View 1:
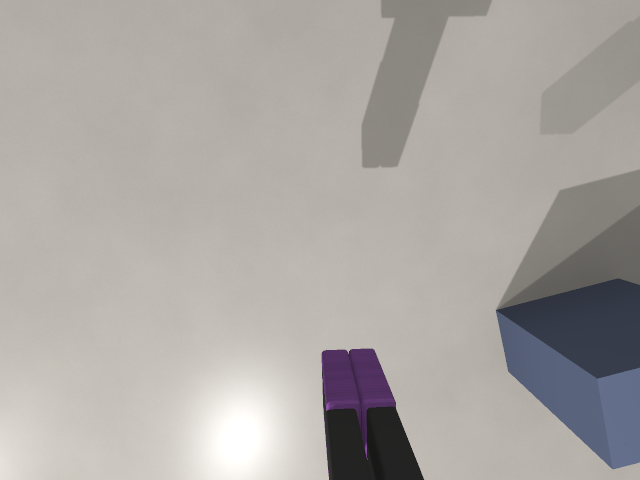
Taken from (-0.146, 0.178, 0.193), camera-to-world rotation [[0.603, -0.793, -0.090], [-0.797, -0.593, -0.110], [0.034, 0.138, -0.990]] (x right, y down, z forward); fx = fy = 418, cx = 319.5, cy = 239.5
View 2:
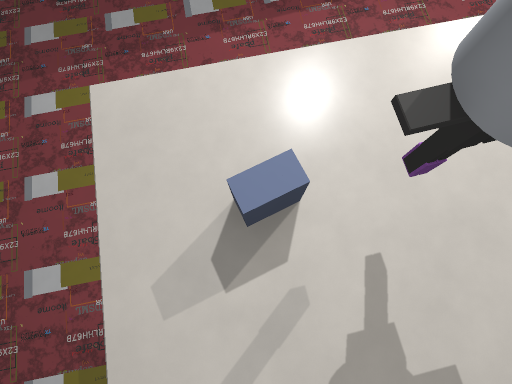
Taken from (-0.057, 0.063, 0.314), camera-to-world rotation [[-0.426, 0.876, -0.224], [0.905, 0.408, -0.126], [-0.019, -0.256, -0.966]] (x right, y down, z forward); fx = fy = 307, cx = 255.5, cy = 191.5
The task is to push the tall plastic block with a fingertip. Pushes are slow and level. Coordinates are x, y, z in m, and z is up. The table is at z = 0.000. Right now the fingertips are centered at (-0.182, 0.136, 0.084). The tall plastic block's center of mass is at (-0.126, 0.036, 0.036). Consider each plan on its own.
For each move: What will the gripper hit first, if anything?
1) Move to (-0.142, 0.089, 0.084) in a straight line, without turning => Nothing
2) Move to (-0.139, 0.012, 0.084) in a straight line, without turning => Nothing
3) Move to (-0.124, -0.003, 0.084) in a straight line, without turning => Nothing
